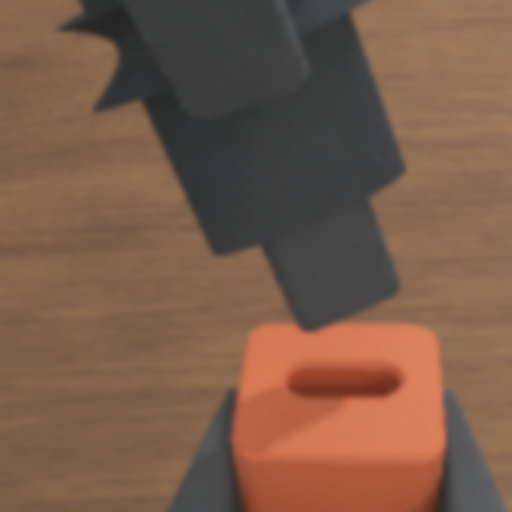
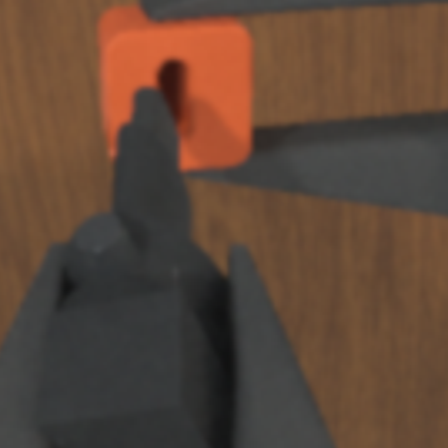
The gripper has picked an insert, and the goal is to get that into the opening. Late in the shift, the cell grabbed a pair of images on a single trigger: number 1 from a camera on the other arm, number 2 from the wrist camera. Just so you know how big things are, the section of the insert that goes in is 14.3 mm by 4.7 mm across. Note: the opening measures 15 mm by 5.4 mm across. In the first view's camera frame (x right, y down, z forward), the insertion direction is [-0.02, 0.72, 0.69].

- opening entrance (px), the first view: (342, 378)
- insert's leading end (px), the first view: (350, 307)
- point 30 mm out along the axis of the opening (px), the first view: (340, 182)
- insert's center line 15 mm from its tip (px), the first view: (308, 205)
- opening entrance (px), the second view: (174, 101)
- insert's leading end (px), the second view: (157, 117)
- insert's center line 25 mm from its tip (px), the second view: (154, 235)
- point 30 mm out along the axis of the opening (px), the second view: (208, 178)
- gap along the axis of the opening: 8.5 mm
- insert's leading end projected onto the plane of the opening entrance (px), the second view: (150, 98)
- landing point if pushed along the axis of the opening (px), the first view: (350, 356)
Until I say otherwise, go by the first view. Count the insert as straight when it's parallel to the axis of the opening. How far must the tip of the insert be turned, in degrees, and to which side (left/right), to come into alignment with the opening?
19.4 degrees, left
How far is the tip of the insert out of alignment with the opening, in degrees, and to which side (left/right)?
19.4 degrees, right
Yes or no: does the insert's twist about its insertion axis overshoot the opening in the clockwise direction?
No
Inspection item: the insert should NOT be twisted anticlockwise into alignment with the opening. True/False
True
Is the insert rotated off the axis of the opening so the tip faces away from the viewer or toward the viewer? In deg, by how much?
10.2° toward
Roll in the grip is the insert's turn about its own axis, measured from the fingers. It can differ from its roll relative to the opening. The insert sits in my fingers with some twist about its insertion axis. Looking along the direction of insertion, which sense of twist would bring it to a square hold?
Clockwise
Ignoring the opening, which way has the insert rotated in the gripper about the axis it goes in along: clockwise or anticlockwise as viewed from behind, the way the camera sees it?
anticlockwise
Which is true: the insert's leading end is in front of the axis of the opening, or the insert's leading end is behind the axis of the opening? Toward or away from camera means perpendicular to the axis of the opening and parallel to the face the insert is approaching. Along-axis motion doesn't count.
behind
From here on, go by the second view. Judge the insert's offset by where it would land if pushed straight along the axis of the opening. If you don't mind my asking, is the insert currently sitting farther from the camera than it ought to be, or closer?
closer
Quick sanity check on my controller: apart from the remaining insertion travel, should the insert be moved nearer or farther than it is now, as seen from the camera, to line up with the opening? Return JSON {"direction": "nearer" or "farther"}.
{"direction": "farther"}
